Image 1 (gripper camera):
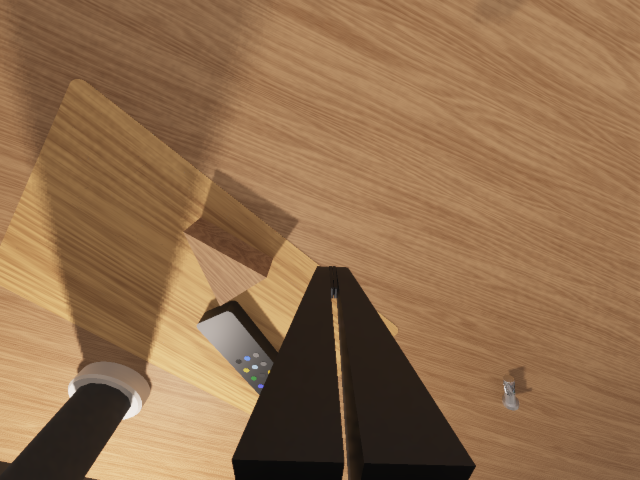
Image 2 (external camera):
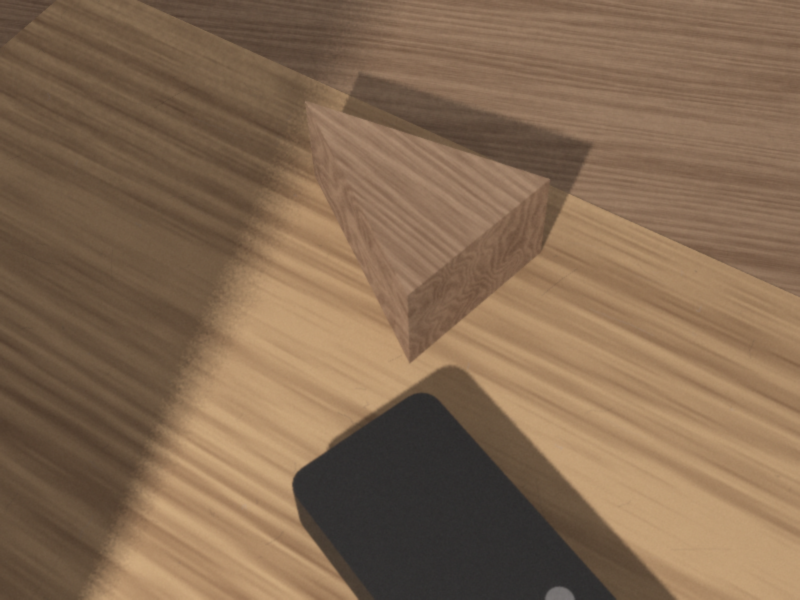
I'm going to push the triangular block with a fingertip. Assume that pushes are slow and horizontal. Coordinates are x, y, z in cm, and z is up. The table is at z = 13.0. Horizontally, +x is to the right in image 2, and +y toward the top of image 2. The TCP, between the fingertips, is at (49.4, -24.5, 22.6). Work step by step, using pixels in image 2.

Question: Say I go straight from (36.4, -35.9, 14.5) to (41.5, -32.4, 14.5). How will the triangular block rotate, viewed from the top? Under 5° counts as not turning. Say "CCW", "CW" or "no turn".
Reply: Center of mass: (419, 225)
Path: (254, 399) to (441, 291)
Looking along the push, its line passes 2.2 cm right of the center of mass.
Pushing on the right turns it counterclockwise.
Answer: CCW
